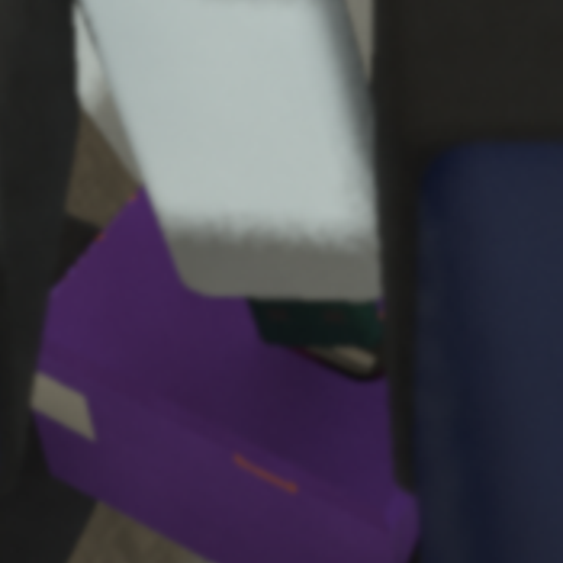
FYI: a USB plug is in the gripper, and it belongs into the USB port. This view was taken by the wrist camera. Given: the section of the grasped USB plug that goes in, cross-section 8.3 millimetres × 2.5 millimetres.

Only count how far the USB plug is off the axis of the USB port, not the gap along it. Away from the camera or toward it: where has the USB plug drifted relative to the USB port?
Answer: Toward it
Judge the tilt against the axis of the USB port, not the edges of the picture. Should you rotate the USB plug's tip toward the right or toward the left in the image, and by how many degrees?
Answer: Toward the left, 8°
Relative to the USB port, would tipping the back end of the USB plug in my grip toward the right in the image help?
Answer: Yes
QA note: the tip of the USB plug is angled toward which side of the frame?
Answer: Right
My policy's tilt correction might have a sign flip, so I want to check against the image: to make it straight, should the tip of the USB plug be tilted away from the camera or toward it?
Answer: The tip should be tilted away from the camera.
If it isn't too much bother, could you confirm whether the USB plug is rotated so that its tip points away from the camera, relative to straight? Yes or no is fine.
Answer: No
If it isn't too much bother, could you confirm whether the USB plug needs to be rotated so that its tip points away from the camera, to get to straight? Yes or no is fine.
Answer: Yes
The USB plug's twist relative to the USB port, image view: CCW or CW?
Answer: CCW
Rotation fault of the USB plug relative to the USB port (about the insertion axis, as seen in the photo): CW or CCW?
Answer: CCW
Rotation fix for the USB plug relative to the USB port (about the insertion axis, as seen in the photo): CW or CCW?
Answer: CW
